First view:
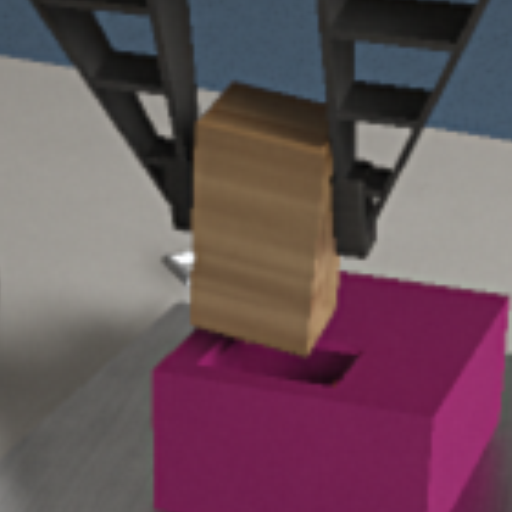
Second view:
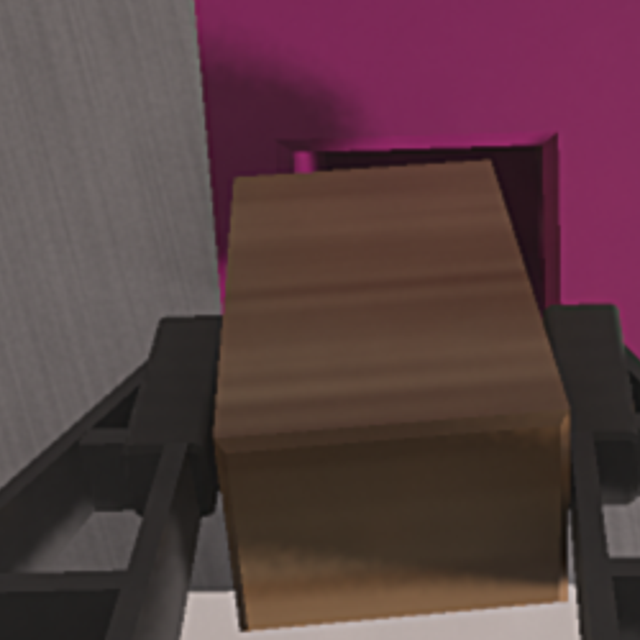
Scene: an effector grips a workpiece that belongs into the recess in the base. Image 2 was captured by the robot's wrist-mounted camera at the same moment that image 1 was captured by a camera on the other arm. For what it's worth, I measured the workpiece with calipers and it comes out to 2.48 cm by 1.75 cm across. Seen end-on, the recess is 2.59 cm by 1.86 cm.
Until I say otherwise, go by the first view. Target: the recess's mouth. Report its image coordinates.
[283, 354]
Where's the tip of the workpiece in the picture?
[262, 319]
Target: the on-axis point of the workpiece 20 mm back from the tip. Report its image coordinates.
[268, 236]
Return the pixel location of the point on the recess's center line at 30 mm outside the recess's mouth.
[286, 212]
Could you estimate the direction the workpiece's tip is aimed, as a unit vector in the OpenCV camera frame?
[-0.08, 0.74, 0.66]
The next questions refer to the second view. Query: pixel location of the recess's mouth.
[420, 238]
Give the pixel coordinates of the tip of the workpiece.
[368, 246]
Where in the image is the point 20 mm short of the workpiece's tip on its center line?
[379, 345]
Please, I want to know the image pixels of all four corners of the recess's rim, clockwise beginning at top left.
[291, 155], [542, 147], [546, 319], [303, 326]
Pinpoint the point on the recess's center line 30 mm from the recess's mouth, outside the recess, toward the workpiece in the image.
[402, 325]
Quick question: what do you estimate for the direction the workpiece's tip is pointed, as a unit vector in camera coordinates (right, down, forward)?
[-0.11, -0.48, 0.87]
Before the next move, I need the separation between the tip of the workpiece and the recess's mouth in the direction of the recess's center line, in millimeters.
6
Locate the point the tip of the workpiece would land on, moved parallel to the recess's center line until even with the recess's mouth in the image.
[373, 230]
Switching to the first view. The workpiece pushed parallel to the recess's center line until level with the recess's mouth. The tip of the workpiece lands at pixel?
[262, 349]
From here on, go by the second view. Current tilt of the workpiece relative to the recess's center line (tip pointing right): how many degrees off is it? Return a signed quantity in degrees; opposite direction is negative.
-7
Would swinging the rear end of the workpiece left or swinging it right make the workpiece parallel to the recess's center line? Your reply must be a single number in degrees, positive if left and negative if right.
+7
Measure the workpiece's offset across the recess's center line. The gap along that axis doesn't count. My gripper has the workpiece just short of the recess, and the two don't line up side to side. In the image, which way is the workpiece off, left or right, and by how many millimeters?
Left, 5 mm
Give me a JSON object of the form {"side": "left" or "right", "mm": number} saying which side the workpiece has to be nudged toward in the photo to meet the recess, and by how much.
{"side": "right", "mm": 5}
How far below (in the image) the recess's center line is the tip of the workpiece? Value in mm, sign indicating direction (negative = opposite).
-1
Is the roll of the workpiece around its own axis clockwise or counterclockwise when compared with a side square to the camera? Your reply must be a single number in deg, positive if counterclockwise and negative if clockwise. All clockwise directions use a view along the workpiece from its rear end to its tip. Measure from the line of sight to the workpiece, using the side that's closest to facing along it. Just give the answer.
-2
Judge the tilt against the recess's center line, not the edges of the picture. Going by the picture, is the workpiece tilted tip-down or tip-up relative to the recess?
tip-up
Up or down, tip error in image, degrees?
Up 12°
